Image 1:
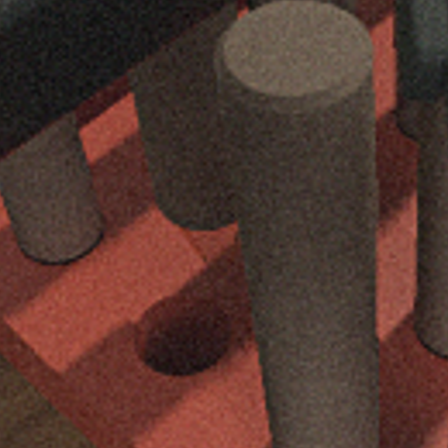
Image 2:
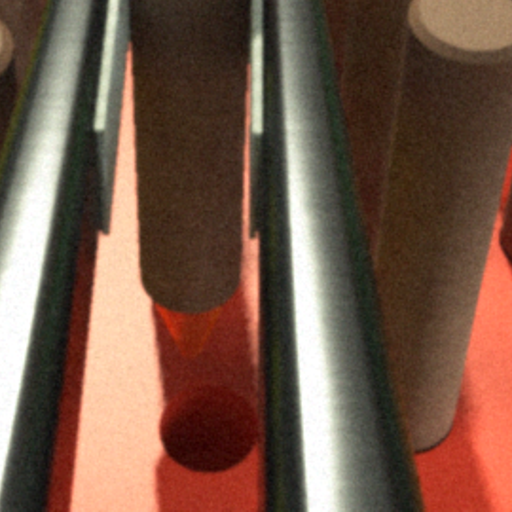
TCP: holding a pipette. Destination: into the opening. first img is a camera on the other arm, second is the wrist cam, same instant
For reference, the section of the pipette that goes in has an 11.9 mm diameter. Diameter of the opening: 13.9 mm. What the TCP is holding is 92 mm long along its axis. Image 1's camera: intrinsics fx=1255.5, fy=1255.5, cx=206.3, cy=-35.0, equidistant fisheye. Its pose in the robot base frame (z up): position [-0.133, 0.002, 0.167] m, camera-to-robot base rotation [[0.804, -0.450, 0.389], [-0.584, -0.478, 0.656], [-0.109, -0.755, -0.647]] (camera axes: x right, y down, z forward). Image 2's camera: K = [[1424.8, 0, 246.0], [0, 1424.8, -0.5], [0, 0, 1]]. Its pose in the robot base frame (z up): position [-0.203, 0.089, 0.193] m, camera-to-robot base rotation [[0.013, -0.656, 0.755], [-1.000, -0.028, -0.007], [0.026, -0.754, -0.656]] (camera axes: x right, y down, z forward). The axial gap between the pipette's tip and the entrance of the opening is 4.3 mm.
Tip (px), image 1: (220, 269)
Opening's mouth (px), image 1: (182, 334)
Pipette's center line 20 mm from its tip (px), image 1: (205, 180)
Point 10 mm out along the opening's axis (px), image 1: (173, 295)
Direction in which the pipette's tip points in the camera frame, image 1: [0.11, 0.76, 0.65]
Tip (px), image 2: (190, 352)
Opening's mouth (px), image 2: (208, 427)
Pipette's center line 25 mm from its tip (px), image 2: (190, 238)
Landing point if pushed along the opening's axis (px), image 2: (190, 369)
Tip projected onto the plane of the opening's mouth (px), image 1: (223, 286)
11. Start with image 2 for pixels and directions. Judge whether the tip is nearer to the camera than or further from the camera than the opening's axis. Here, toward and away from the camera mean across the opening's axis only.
Further
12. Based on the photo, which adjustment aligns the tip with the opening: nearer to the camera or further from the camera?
Nearer
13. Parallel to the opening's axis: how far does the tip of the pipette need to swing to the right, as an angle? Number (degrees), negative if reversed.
-0.1
